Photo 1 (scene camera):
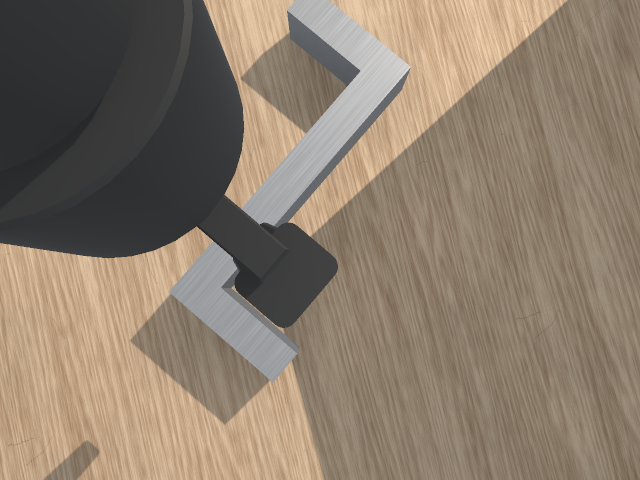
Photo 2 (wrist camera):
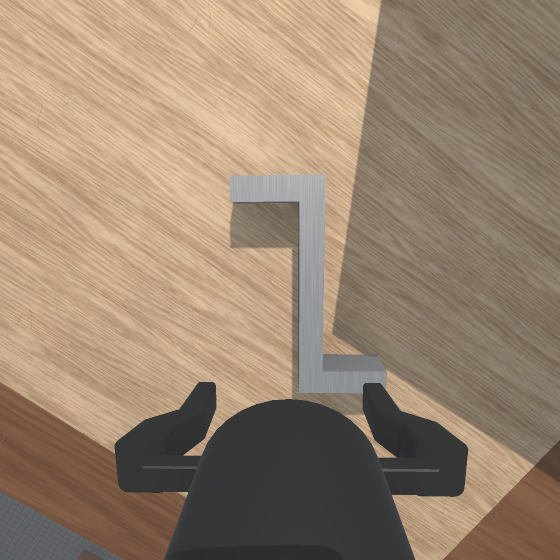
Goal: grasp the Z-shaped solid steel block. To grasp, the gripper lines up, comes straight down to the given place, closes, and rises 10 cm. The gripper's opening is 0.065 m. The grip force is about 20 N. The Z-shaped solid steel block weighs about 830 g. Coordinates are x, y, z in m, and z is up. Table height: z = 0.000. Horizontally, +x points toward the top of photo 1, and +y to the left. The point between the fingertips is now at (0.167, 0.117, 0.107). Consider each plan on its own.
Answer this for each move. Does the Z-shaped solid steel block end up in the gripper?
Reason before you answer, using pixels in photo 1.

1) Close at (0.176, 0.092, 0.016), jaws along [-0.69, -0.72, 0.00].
Open fingertips: (229, 145) and (331, 243)
Their height above the table: 0.016 m
Way in: clear.
The fingers overlap it by 0.014 m from their tips.
Width at the pads: 0.016 m
Once gripped, the pads press on it head-on.
Weight: about 830 g
Center of mass: (293, 183), 0.008 m horizontally from the middle of where it's gripped
The pads can hold that.
Answer: Yes

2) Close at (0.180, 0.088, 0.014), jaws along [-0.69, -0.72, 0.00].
Open fingertips: (237, 139) and (339, 236)
Their height above the table: 0.014 m
Way in: clear.
The fingers overlap it by 0.016 m from their tips.
Width at the pads: 0.015 m
Once gripped, the pads press on it head-on.
Weight: about 830 g
Center of mass: (293, 183), 0.003 m horizontally from the middle of where it's gripped
The pads can hold that.
Answer: Yes

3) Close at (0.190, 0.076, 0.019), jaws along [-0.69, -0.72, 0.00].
Open fingertips: (261, 113) and (365, 211)
Their height above the table: 0.019 m
Way in: clear.
The fingers overlap it by 0.010 m from their tips.
Width at the pads: 0.015 m
Once gripped, the pads press on it head-on.
Weight: about 830 g
Center of mass: (293, 183), 0.013 m horizontally from the middle of where it's gripped
The pads can hold that.
Answer: Yes
